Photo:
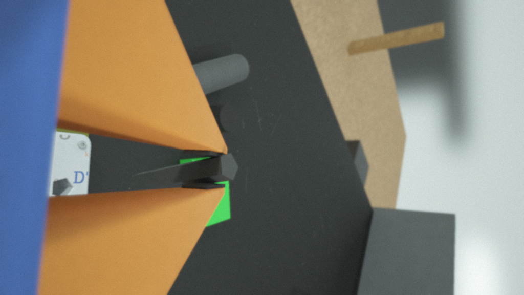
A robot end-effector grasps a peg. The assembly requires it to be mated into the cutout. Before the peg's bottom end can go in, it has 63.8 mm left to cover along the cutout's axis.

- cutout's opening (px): (62, 188)
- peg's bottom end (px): (138, 183)
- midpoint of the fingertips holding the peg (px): (215, 170)
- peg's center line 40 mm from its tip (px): (218, 168)
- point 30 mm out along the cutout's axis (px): (94, 191)
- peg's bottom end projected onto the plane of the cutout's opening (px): (61, 178)
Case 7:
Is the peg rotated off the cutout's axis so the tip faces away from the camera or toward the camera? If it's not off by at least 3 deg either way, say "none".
none
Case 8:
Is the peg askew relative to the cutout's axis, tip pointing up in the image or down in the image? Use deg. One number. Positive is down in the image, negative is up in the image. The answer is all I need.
9
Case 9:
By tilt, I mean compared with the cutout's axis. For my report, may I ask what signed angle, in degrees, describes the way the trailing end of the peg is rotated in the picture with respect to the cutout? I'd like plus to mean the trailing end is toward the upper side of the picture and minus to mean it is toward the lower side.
+9°
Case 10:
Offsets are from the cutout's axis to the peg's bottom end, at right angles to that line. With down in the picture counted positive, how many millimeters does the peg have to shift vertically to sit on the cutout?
4.7 mm
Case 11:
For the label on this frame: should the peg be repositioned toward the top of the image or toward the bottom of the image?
Bottom
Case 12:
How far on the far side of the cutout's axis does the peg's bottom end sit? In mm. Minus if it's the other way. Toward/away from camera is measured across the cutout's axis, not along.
-1.5
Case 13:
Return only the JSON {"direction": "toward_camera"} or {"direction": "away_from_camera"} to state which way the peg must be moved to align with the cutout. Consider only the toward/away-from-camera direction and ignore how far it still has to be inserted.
{"direction": "away_from_camera"}
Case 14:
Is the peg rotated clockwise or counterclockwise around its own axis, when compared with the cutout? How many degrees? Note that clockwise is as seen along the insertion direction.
clockwise, 1 deg
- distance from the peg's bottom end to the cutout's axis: 4.9 mm
